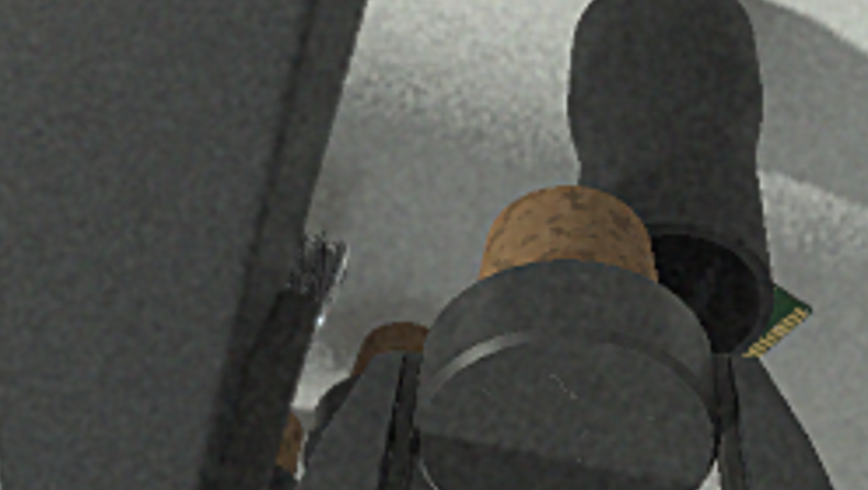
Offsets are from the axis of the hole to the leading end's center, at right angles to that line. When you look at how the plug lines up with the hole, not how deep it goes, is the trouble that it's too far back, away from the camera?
No
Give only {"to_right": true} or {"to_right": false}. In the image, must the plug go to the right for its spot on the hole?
{"to_right": true}
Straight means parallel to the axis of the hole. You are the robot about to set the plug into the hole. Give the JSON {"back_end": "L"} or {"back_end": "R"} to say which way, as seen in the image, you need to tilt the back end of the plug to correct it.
{"back_end": "L"}
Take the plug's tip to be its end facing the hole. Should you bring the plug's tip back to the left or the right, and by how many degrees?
The right, 2.0°
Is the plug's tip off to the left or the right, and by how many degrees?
The left, 2.0°
